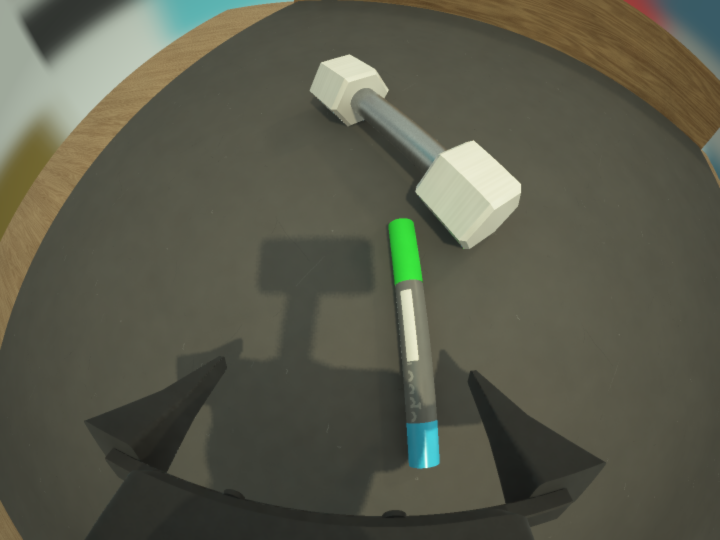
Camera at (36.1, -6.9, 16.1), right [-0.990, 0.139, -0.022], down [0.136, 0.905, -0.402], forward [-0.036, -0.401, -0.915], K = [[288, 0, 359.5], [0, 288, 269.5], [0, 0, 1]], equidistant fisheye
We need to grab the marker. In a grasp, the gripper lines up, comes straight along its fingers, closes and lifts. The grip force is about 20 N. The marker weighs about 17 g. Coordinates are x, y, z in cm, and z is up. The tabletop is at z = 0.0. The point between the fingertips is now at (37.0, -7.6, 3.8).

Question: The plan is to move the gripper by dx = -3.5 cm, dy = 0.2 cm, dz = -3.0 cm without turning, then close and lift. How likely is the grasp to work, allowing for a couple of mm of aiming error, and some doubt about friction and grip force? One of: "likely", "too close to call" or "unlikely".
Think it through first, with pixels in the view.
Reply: Open fingertips: (310, 367) and (506, 368)
Their height above the table: 0.7 cm
Way in: clear.
The fingers overlap it by 1.4 cm from their tips.
Width at the pads: 1.5 cm
Once gripped, the pads press on it about 5° from head-on.
Weight: about 17 g
Center of mass: (414, 335)
The pads can hold that.
Answer: likely

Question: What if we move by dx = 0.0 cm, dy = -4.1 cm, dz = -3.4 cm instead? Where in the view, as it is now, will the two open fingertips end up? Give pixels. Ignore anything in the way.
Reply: (250, 300) and (433, 309)

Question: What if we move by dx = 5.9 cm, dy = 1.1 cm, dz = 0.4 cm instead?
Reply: (131, 383) and (336, 425)
